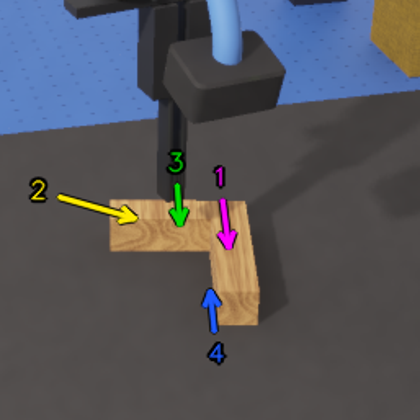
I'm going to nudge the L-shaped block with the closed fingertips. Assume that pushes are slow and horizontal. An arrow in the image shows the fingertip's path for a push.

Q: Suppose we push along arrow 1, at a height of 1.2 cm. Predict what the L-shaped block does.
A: It slides, and turns clockwise by about 25° (seen from above).
